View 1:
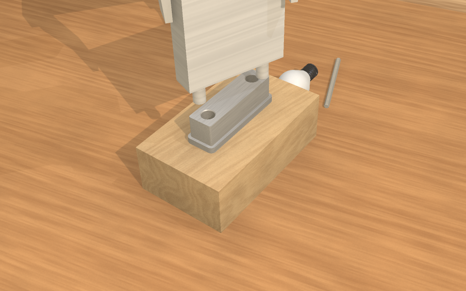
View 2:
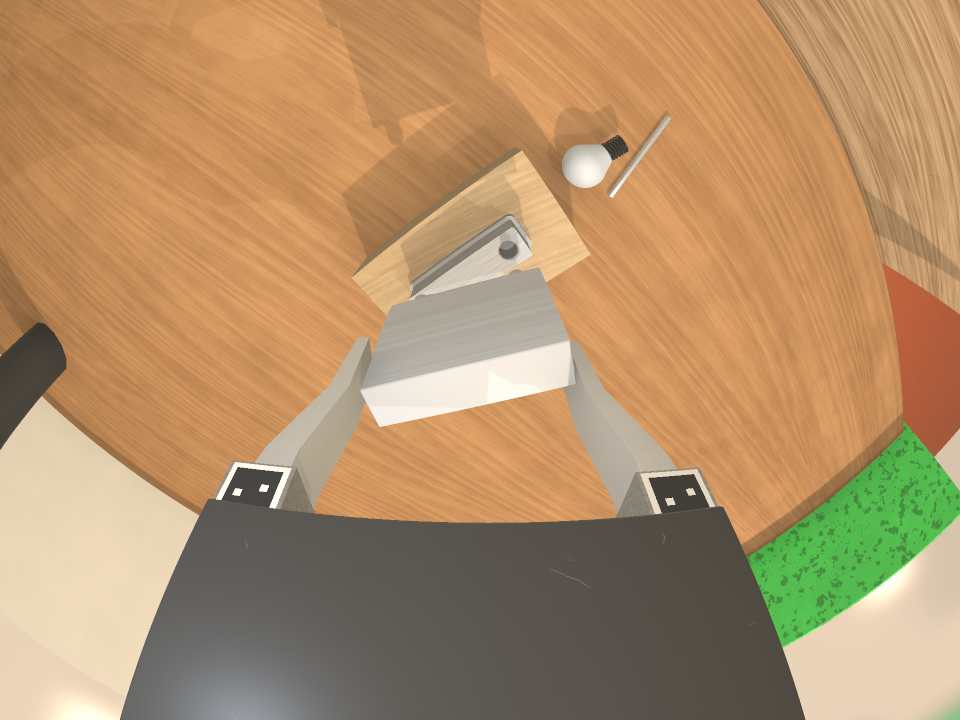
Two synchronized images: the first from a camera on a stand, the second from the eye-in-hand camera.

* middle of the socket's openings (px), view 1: [230, 95]
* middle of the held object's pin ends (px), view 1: [231, 88]
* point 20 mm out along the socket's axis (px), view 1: [229, 69]
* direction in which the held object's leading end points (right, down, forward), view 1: [0.02, 0.74, 0.67]
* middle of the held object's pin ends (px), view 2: [468, 289]
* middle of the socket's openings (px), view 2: [469, 277]
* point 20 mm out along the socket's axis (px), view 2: [468, 293]
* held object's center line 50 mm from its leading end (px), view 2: [467, 342]
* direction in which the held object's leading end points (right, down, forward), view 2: [-0.01, -0.55, 0.84]
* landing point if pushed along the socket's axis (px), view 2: [469, 282]
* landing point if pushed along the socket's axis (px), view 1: [231, 98]
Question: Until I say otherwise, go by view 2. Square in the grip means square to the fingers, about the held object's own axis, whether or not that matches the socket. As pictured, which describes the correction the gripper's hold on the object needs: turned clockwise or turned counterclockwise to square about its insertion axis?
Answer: It needs to be turned clockwise.
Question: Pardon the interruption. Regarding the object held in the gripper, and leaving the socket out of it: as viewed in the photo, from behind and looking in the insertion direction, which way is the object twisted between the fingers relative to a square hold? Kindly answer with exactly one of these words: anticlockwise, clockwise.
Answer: anticlockwise
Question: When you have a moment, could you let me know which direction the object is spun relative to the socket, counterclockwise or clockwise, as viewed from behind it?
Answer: Clockwise
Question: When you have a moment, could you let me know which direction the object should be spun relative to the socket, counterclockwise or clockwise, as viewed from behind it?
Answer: Counterclockwise
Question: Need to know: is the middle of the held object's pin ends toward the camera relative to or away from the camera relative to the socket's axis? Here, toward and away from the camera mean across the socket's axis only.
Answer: away
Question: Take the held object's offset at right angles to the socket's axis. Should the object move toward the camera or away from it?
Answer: toward
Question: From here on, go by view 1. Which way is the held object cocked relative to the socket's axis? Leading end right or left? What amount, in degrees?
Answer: 0 degrees
